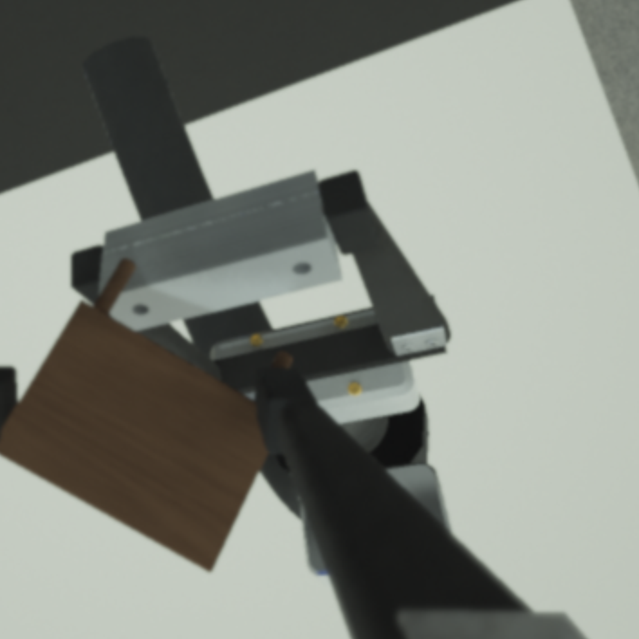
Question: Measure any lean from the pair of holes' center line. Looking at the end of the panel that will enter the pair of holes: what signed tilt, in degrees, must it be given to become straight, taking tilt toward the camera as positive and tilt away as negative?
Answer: -17°
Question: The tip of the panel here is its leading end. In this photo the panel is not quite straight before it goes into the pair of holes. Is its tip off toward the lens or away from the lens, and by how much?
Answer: Toward the lens, 17°
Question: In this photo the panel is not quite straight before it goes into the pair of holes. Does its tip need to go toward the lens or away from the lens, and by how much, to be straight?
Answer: Away from the lens, 17°
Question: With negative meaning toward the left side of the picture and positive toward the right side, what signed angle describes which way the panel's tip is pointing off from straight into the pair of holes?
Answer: +29°
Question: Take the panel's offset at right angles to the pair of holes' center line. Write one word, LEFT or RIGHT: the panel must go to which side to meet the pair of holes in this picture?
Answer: RIGHT
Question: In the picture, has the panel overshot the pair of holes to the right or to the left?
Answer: It has overshot to the left.
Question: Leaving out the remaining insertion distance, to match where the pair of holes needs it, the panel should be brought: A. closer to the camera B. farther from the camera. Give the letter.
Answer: B
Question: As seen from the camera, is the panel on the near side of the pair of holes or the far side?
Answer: near
